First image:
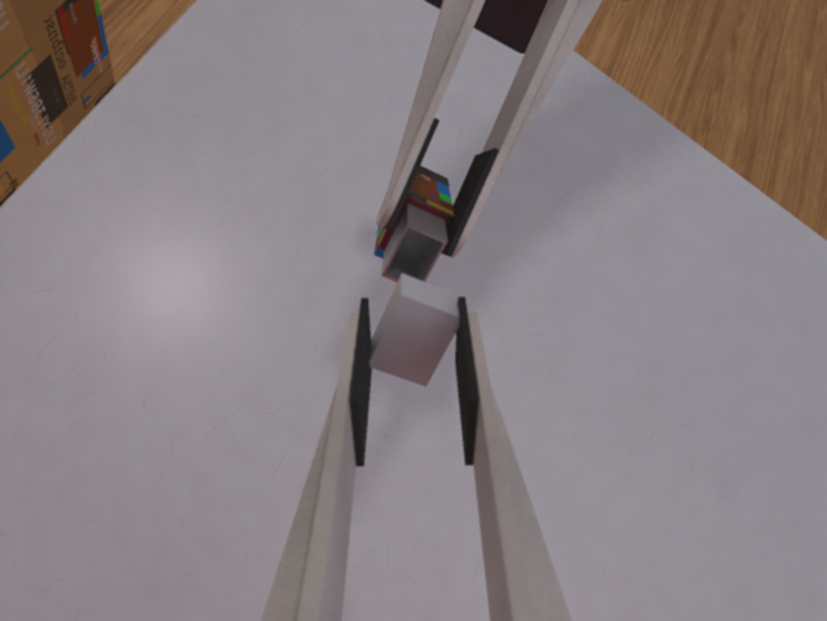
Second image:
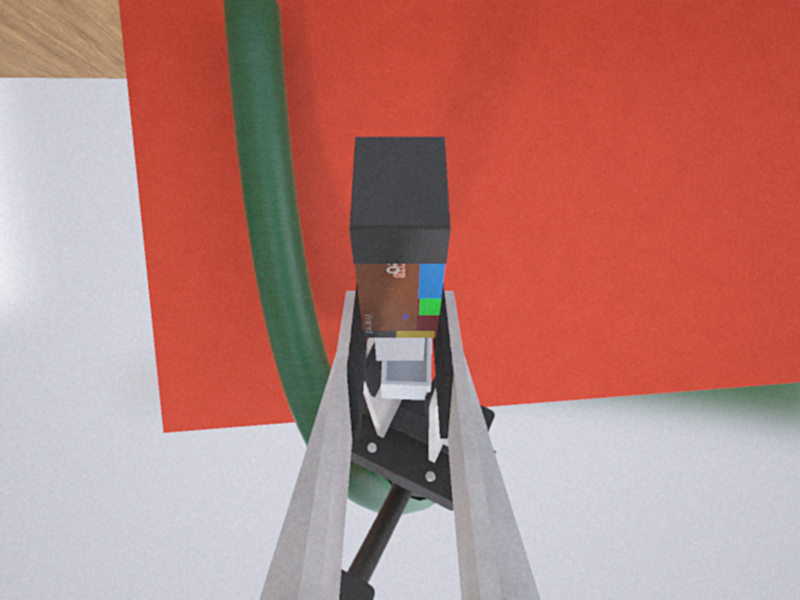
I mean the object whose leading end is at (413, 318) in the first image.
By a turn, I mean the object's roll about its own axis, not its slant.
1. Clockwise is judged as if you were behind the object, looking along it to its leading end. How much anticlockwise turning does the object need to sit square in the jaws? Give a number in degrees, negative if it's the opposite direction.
+24

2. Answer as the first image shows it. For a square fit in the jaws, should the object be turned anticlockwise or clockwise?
Anticlockwise

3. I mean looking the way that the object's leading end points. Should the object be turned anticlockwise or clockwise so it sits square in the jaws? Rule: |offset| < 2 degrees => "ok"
Anticlockwise

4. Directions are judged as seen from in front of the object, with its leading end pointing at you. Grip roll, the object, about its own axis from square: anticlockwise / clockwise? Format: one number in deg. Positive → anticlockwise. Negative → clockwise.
+24

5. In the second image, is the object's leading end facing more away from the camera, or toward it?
Toward
